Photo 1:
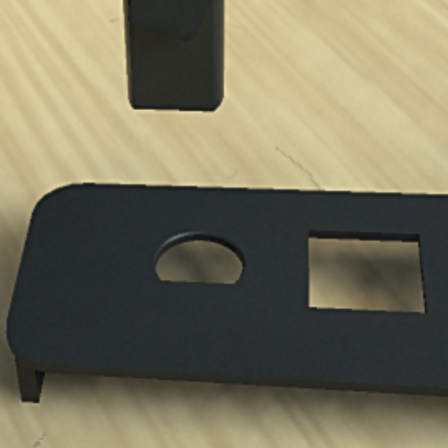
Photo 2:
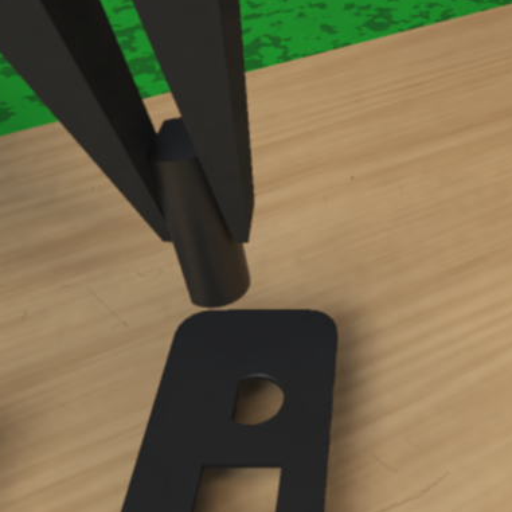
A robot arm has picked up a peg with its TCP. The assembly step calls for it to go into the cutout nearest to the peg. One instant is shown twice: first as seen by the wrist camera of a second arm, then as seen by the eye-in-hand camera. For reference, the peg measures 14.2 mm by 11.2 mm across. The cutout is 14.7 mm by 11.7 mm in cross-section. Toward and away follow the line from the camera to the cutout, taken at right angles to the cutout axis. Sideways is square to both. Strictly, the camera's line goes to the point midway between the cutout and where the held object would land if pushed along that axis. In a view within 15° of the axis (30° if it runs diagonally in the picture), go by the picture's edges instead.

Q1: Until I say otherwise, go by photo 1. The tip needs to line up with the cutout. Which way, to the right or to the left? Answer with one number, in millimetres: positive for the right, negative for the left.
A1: 3
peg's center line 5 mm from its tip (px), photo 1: (175, 66)
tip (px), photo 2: (217, 283)
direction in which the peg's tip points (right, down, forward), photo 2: [0.00, 0.70, 0.71]

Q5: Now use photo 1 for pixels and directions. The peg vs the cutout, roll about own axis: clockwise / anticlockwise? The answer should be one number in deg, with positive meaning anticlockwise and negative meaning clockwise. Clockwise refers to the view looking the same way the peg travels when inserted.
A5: -1.2
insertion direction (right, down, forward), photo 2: [0.00, 0.70, 0.71]

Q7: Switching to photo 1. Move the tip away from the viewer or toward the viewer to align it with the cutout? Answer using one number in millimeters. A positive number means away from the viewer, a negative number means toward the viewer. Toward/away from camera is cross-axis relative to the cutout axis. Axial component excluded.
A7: 2
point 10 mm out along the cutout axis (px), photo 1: (198, 218)
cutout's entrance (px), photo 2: (253, 398)
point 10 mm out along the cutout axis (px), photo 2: (246, 373)
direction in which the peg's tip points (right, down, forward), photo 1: [0.09, 0.75, 0.66]
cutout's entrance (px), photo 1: (198, 262)
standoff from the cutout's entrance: 37 mm
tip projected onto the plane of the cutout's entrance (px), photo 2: (245, 388)
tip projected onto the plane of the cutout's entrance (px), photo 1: (179, 271)
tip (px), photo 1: (175, 93)
